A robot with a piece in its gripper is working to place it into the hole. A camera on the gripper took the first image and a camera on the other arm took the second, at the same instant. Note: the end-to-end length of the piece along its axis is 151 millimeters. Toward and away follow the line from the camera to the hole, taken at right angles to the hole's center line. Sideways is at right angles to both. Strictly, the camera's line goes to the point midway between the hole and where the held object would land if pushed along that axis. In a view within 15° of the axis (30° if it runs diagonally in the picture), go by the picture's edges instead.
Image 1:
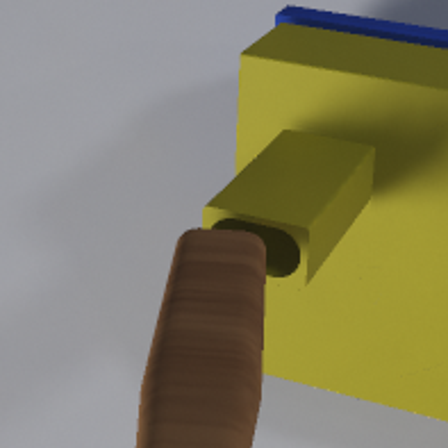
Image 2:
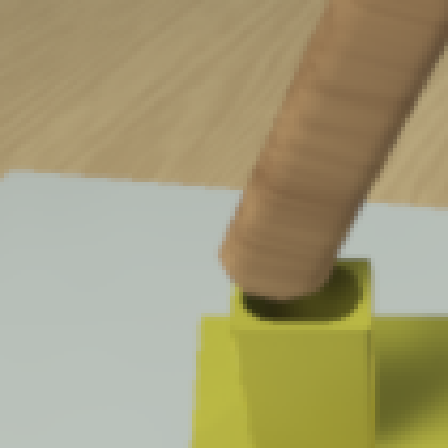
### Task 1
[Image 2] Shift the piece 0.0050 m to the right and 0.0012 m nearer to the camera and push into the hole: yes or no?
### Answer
No. Tilt the piece's back end 21 degrees to the left and 6 degrees nearer to the camera, pivoting on its leading end. Then make that move, and slide it straight in.
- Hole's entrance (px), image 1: (253, 248)
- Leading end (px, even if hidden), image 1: (222, 243)
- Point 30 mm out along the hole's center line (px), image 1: (178, 333)
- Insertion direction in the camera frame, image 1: [0.36, -0.38, 0.85]
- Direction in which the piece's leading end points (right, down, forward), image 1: [0.02, -0.29, 0.96]
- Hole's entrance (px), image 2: (301, 293)
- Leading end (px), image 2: (263, 283)
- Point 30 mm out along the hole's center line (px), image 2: (289, 165)
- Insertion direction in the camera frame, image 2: [-0.09, 0.50, 0.86]
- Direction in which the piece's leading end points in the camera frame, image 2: [-0.41, 0.58, 0.70]
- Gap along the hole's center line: 0.0018 m
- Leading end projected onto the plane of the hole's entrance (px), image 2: (264, 289)
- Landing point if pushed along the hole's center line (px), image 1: (226, 239)
